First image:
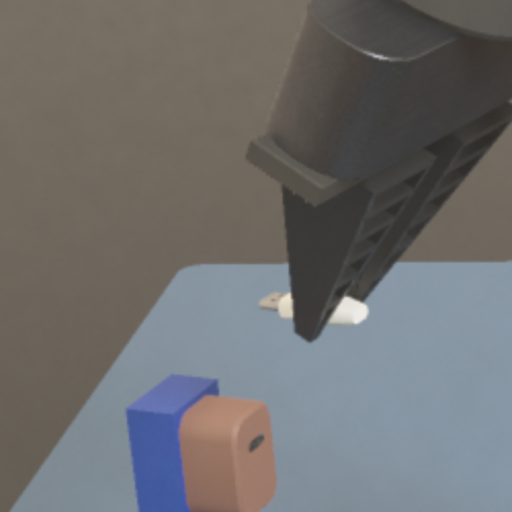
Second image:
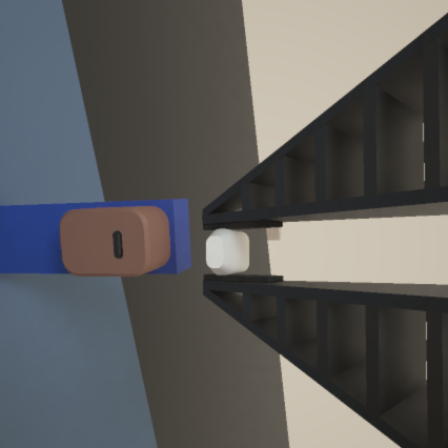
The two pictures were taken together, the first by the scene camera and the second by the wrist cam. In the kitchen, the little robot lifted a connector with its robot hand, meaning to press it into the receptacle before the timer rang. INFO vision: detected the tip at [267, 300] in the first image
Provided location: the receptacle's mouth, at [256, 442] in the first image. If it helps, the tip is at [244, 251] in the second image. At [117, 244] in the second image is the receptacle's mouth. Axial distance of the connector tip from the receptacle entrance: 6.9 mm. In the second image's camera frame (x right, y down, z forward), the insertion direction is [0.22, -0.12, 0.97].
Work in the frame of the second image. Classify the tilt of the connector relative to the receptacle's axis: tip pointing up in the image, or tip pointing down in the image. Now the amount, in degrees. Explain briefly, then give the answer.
Tip at [244, 251]
20 mm back along its center line: [226, 251]
If it were straight, that would be at [225, 262]
The difference has a component of 10.2 px up in the image
At about 4.36 px/mm, that's 10.2 / 4.36 = 2.3 mm
Its rear end leans asin(2.3 / 20) = 7° that way, so its tip points down in the image
So: 7° down
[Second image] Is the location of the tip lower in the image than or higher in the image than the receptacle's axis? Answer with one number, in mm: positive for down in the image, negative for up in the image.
13.3
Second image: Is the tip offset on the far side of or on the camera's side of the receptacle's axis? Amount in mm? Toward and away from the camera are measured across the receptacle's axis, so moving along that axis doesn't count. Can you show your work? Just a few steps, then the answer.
The second image: tip at [244, 251], receptacle at [117, 244]
The first image: tip at [267, 300], receptacle at [256, 442]
Let g be the gap along the axis, d the offset away from the second image's camera, and s the offset downward in the second image
s ≈ 13.3 mm
In the second image it looks -31.9 mm out along the axis: 0.48 g + 0.87 d - 0.08 s = -31.9
In the first image it looks -1.8 mm out along the axis: 0.89 g + 0.32 d + 0.34 s = -1.8
Solving: g = 7.0 mm, d = -39.3 mm
So: 39.3 mm to the camera's side
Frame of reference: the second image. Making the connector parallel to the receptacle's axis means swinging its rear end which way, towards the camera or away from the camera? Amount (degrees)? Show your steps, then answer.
Tip at [244, 251]
20 mm back along its center line: [226, 251]
If it were straight, that would be at [225, 262]
The difference has a component of 3.7 px towards the camera
At about 4.18 px/mm, that's 3.7 / 4.18 = 0.9 mm
Its rear end leans asin(0.9 / 20) = 3° that way, so its tip points away from the camera
So: 3° away
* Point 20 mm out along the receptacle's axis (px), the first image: [322, 450]
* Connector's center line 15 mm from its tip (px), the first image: [314, 307]
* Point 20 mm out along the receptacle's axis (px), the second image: [80, 253]
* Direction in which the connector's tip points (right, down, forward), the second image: [0.22, 0.01, 0.98]
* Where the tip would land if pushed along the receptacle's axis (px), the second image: [250, 248]
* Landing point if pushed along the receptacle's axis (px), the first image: [244, 298]
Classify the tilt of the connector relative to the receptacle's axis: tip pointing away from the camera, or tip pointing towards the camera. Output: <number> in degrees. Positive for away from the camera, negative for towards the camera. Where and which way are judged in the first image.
7
